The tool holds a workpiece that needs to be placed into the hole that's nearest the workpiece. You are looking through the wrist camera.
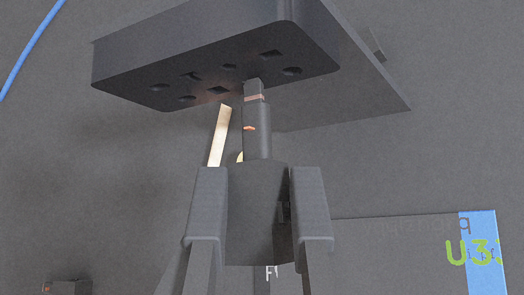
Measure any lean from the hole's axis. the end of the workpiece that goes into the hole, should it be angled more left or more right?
right
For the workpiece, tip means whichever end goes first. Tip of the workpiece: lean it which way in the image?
Right
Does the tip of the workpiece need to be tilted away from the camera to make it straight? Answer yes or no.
yes
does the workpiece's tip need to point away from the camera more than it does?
yes
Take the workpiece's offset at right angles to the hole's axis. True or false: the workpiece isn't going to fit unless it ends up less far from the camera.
False
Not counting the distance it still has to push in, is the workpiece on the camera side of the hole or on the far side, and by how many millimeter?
On the camera side, 3 mm.
